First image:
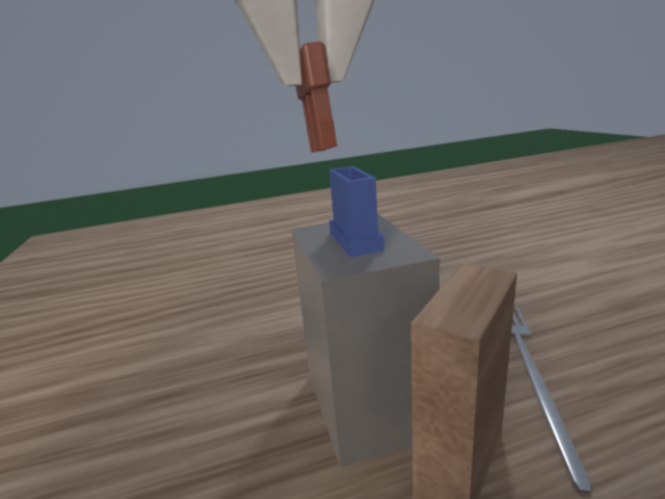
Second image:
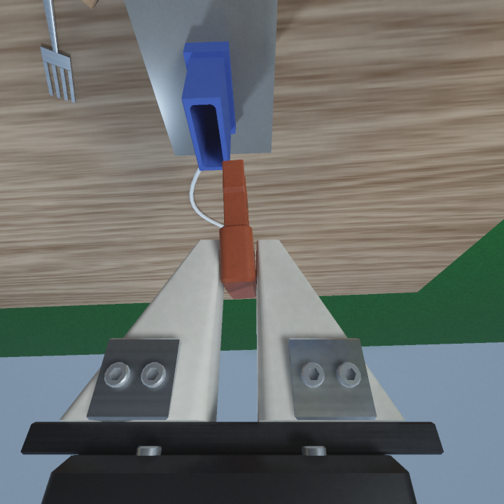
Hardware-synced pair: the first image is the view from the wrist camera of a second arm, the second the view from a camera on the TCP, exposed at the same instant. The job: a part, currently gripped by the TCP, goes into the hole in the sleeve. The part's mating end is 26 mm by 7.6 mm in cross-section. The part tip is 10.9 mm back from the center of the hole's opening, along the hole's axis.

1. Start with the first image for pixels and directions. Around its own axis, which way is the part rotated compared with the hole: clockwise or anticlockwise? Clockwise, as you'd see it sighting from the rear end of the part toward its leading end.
Anticlockwise
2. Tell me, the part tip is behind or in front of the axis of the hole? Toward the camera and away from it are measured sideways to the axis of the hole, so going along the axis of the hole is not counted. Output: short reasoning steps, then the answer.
The first image: leading end at (323, 150), hole at (350, 173)
The second image: leading end at (235, 179), hole at (208, 139)
Let g be the gap along the axis, d the offset away from the first image's camera, and s the offset to the right in the first image
s ≈ -12.2 mm
In the first image it looks 12.1 mm out along the axis: 0.98 g + 0.21 d + 0.01 s = 12.1
In the second image it looks 12.8 mm out along the axis: 0.61 g + 0.79 d - 0.02 s = 12.8
Solving: g = 10.9 mm, d = 7.5 mm
Answer: Behind
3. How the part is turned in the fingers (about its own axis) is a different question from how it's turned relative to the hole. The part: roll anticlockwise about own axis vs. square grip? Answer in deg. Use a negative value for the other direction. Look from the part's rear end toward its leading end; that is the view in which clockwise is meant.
3
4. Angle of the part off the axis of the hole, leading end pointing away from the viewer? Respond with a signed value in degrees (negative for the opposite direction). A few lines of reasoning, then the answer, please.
If it were straight, the part would be seen about 82° from end-on
It's seen about 92° from end-on
Its rear end leans 92 - 82 = 10° away from the viewer, so its leading end points toward the viewer
Answer: -10
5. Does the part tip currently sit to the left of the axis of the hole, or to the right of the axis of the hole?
Left
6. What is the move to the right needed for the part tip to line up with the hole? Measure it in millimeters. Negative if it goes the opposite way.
12.2
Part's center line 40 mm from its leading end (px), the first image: (308, 63)
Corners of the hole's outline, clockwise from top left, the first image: (334, 169), (351, 167), (369, 177), (350, 180)
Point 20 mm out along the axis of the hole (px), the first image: (348, 129)
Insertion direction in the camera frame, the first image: [0.09, 0.92, 0.37]
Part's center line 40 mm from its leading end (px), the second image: (240, 277)
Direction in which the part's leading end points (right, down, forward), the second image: [-0.06, -0.94, 0.33]
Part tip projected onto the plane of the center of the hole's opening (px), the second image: (236, 160)
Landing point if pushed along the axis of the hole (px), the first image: (325, 172)
